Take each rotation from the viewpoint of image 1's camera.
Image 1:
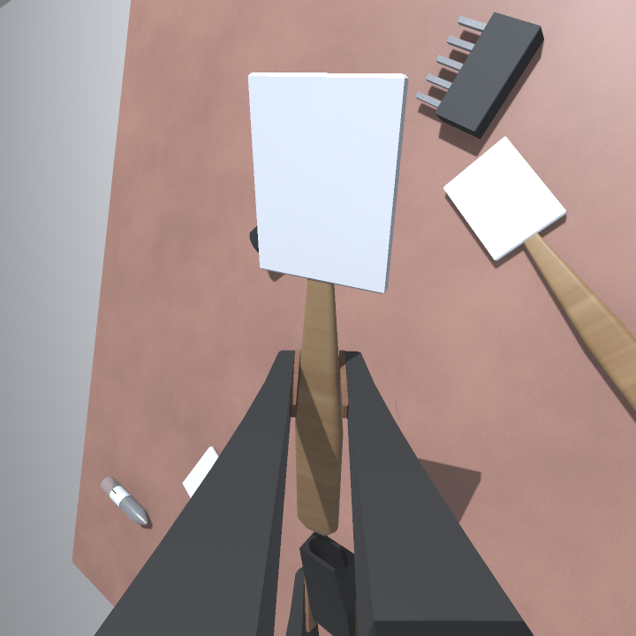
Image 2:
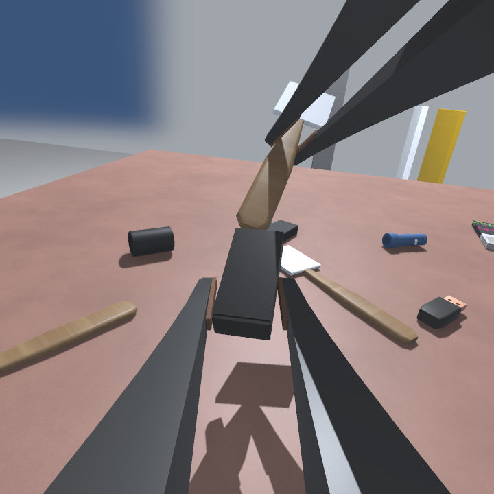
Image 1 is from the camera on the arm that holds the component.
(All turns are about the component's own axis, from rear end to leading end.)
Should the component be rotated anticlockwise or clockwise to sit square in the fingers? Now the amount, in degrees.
anticlockwise, 24.5°
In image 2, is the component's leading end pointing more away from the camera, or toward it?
toward
